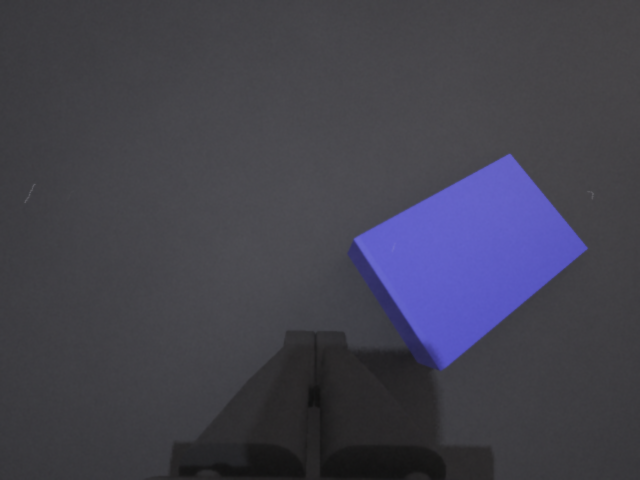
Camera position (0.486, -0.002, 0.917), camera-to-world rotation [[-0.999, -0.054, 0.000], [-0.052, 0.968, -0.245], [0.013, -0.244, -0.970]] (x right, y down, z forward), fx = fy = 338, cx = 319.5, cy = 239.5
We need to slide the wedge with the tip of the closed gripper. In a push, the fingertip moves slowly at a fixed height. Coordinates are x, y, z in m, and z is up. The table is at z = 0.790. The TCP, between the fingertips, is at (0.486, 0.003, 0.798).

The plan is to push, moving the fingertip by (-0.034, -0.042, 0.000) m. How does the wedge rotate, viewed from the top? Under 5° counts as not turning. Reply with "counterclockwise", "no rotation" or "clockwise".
clockwise
